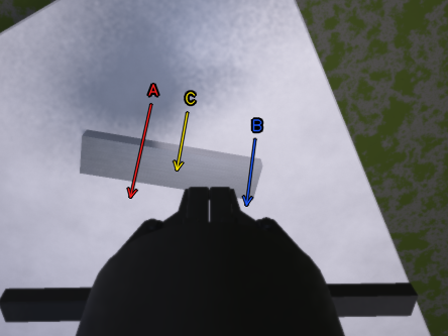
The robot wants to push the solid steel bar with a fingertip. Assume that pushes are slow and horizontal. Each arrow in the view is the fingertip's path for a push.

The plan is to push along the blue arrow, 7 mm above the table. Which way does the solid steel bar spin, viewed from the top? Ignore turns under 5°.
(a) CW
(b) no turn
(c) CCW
a
